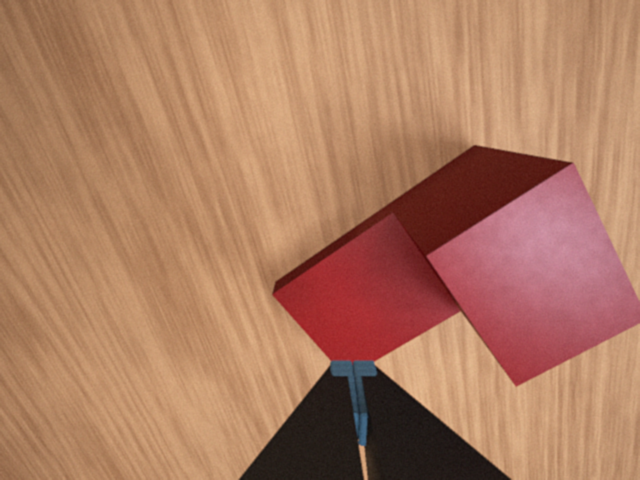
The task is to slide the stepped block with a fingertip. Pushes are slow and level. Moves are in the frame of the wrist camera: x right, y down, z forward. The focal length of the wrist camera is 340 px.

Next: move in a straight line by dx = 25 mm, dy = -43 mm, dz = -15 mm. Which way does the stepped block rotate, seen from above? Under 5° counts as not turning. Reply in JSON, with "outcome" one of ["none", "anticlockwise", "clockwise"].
{"outcome": "clockwise"}

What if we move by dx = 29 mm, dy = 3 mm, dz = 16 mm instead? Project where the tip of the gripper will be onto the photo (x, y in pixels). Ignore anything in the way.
[427, 366]
